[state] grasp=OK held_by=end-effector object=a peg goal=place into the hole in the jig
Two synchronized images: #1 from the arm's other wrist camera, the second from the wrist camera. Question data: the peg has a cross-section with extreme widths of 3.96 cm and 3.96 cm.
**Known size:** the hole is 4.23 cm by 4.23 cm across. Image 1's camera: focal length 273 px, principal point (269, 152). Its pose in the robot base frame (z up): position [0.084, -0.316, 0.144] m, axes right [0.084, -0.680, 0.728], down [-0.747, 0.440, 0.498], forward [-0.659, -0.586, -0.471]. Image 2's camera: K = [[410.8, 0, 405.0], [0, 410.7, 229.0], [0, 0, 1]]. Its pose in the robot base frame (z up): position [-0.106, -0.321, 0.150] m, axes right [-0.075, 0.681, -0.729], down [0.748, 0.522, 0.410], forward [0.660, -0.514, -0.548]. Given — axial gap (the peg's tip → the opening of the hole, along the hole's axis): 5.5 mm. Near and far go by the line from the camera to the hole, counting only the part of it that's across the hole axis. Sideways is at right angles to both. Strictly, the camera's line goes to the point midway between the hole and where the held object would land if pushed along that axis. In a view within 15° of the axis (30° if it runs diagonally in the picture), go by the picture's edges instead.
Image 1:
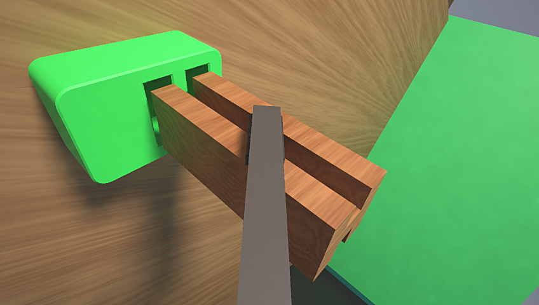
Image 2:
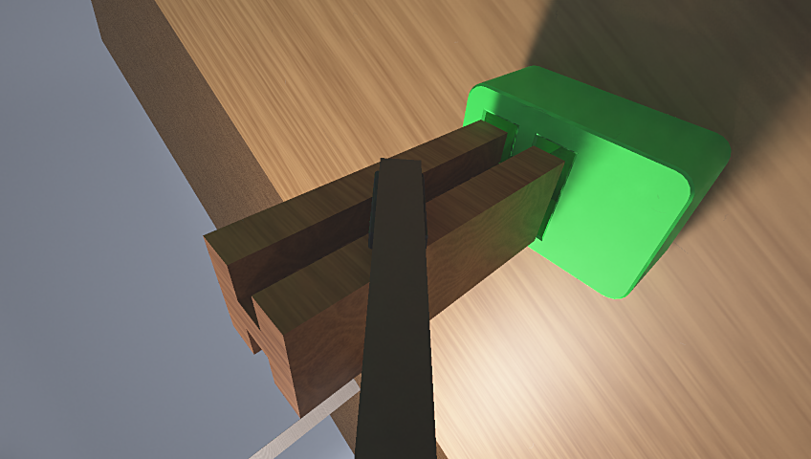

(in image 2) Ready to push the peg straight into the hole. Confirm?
Yes. It's lined up and straight, so slide it straight in.
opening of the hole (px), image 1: (183, 105)
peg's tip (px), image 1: (187, 110)
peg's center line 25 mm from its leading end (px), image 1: (212, 128)
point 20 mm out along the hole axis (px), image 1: (203, 119)
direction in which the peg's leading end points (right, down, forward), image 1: [-0.73, -0.50, 0.47]
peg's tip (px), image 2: (508, 181)
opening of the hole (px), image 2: (513, 176)
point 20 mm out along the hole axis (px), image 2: (484, 193)
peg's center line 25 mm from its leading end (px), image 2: (469, 203)
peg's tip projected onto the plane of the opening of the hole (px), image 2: (515, 176)
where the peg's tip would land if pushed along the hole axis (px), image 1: (182, 106)
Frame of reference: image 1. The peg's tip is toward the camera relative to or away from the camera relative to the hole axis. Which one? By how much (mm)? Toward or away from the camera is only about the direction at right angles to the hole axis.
0.4 mm toward
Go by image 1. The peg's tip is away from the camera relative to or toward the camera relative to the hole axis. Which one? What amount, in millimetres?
0.4 mm toward
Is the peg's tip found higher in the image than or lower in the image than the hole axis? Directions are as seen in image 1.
lower
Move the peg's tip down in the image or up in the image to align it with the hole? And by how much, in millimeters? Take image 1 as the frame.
1.1 mm up
